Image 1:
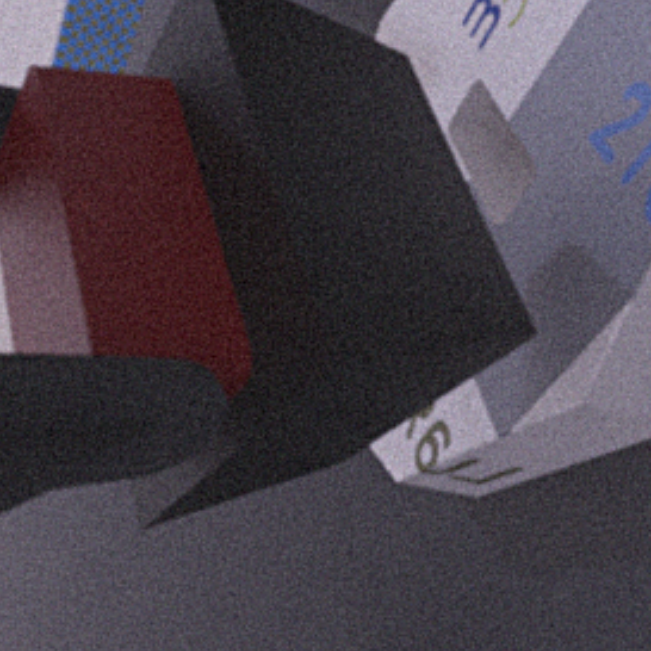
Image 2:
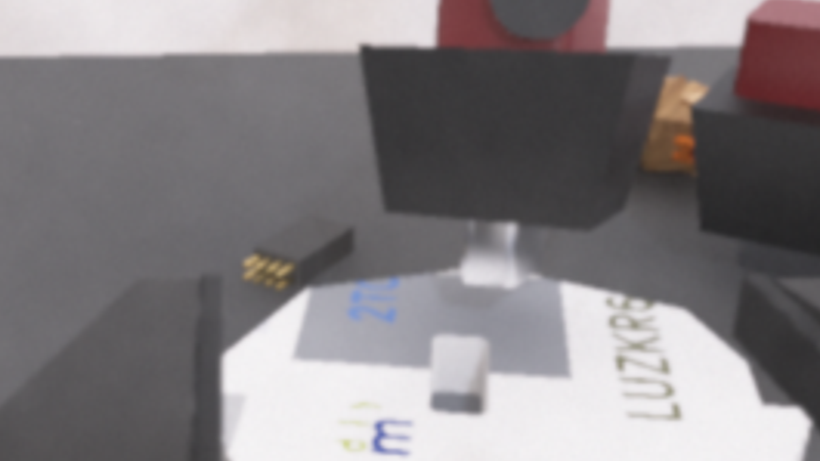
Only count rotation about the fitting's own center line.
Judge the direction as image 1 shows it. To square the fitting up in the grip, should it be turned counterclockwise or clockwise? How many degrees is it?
16° counterclockwise

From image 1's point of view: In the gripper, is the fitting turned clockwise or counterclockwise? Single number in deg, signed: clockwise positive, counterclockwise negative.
16

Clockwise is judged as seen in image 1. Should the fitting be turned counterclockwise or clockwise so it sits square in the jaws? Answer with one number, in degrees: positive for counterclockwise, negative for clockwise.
16
